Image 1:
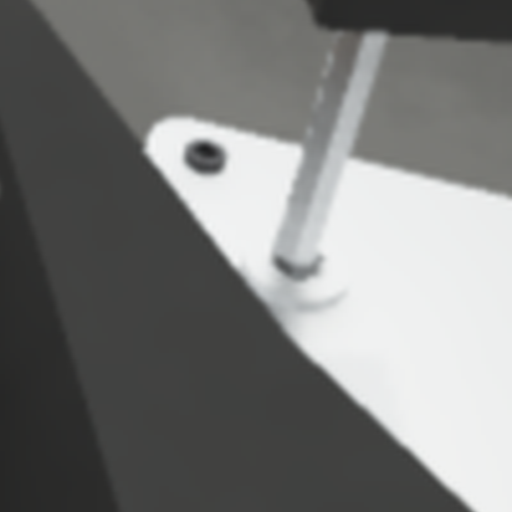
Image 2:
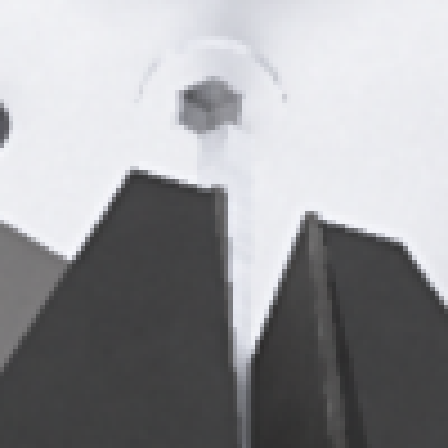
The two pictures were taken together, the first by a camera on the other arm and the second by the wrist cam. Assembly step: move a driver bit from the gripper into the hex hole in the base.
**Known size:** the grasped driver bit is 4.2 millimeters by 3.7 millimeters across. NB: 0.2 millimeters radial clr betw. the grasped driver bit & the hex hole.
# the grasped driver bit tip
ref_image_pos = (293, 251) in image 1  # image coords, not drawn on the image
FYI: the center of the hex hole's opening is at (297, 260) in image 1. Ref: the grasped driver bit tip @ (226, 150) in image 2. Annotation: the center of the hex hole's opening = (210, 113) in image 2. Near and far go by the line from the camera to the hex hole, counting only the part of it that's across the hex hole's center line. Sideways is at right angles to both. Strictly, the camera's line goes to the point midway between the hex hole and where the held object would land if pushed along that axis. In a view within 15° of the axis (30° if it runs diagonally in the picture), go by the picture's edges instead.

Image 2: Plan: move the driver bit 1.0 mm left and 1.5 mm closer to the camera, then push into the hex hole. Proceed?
Not yet. Swing the driver bit's tail end 3° farther from the camera, pivoting on its leading end. Then make that move, and slide it straight in.
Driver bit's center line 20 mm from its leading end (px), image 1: (349, 75)
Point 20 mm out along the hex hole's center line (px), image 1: (345, 92)
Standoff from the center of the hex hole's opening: 2.5 mm
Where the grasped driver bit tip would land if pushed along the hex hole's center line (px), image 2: (226, 133)
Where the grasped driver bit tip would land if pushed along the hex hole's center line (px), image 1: (288, 271)
